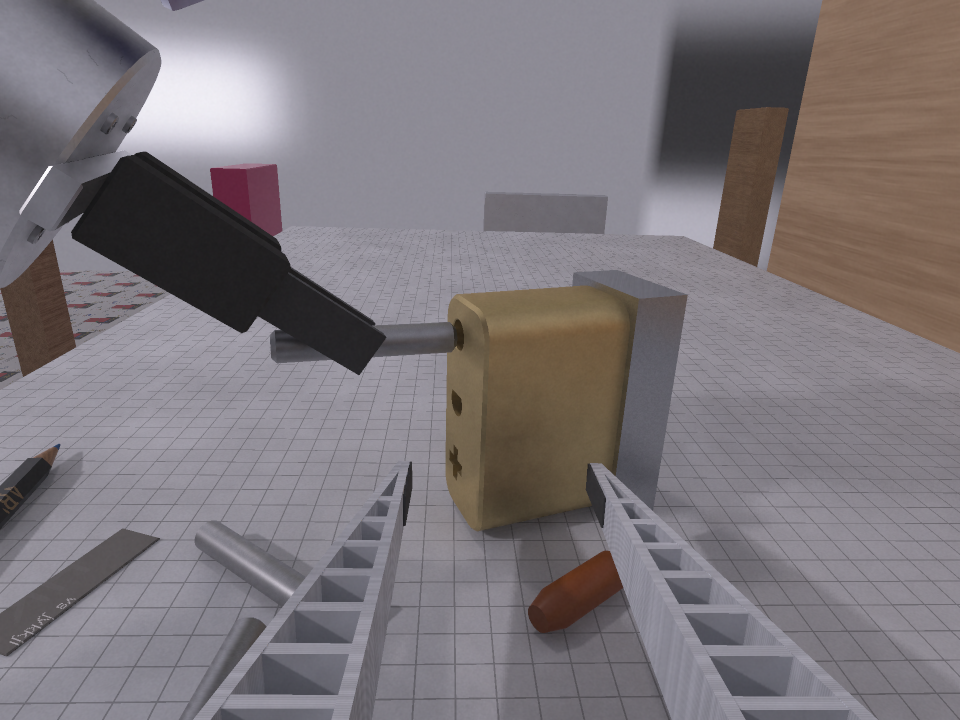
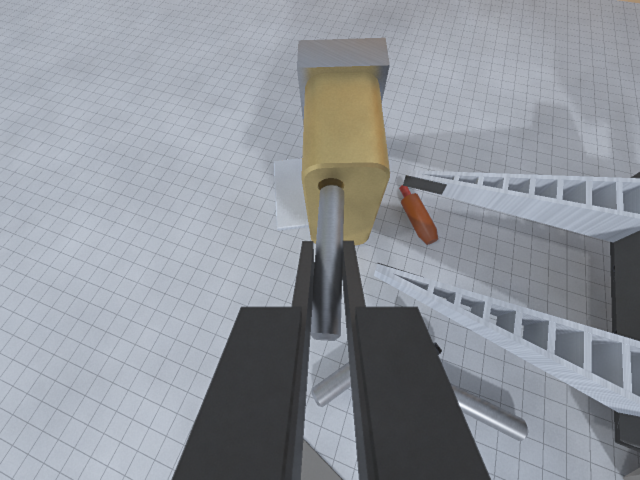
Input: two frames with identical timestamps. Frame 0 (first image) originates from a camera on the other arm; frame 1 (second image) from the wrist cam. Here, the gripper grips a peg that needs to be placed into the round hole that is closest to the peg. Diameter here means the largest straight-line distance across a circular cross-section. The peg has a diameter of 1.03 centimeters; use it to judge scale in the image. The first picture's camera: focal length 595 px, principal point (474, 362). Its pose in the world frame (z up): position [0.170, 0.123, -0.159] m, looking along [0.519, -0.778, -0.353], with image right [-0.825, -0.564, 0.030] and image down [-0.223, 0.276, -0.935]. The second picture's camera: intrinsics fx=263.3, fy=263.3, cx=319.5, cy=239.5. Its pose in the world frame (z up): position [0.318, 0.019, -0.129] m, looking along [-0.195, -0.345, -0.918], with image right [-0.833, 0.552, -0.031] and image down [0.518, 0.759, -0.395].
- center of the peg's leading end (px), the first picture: (454, 336)
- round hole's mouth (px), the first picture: (458, 335)
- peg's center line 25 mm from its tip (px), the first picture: (380, 341)
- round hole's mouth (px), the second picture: (330, 186)
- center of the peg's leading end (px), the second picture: (332, 190)
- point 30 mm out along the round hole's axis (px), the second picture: (331, 253)
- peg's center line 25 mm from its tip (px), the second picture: (329, 244)
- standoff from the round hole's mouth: 0.0016 m
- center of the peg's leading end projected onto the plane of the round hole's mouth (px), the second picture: (332, 186)
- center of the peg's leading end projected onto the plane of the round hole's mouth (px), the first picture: (458, 336)
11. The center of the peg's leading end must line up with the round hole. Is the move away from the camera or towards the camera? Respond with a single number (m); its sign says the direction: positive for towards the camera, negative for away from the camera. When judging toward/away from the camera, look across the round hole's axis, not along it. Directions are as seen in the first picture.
-0.0004
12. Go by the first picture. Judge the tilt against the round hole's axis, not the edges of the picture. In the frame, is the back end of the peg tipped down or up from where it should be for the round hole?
up
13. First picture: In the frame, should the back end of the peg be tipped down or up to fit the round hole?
down
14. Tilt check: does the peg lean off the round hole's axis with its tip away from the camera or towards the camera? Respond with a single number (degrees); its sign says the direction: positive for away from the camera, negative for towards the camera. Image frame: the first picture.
-3
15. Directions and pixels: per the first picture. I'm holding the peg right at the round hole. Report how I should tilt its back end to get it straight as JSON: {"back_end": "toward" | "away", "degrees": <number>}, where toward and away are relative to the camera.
{"back_end": "toward", "degrees": 3}
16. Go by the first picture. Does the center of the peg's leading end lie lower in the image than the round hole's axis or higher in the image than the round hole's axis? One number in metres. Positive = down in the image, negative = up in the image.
0.0005
